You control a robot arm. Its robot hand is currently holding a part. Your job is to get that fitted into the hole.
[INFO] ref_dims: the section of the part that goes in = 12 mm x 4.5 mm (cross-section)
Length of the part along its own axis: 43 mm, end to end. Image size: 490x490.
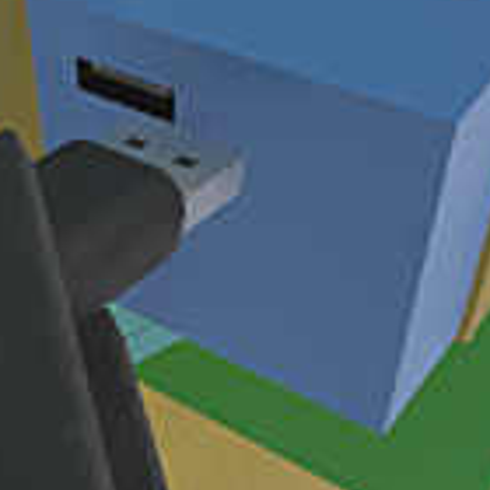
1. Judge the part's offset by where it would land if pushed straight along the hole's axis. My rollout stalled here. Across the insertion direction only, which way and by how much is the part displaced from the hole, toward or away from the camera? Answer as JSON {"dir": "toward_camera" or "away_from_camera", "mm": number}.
{"dir": "toward_camera", "mm": 7.9}
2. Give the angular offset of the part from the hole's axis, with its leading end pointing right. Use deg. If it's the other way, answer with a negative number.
10
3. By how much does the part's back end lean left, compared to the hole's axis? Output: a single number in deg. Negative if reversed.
10
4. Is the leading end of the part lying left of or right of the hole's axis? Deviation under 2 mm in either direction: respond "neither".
right
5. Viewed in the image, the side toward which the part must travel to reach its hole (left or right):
Left
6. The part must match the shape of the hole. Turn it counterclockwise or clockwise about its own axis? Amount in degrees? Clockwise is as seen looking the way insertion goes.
clockwise, 1 degree
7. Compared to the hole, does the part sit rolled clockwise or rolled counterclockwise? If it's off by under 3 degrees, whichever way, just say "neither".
neither
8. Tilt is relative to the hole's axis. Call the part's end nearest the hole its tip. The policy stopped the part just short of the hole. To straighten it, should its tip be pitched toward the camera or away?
Its tip should be pitched toward the camera.
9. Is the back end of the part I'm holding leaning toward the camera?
Yes.
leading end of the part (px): [188, 151]
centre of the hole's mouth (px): [124, 89]
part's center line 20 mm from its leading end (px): [66, 233]
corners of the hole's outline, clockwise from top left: [74, 55], [174, 90], [175, 125], [77, 89]
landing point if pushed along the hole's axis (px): [225, 111]
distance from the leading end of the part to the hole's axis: 12.1 mm
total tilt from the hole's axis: 18 degrees
